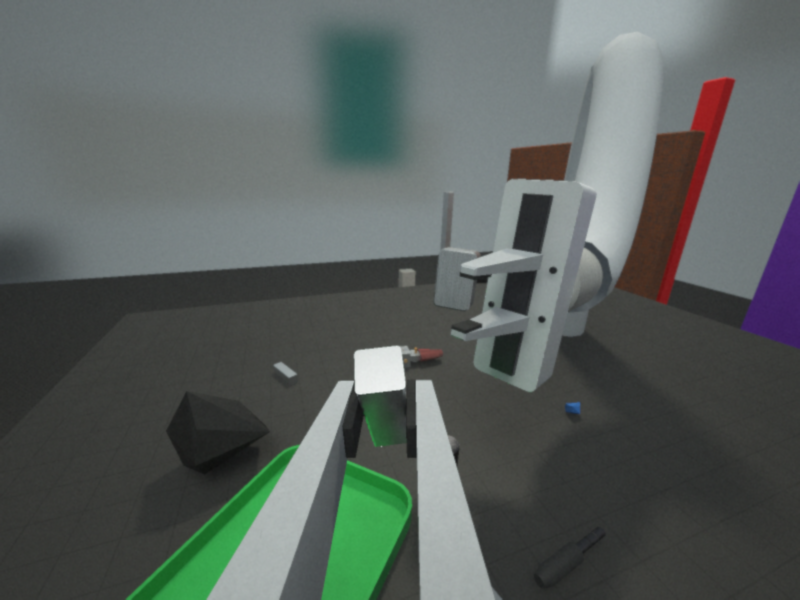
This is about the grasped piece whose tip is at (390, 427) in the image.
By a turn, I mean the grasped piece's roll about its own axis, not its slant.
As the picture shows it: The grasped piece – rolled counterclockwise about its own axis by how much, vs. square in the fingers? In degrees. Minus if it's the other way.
7

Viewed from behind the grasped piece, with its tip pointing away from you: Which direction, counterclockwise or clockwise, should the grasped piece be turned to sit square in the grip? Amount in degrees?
7 degrees clockwise
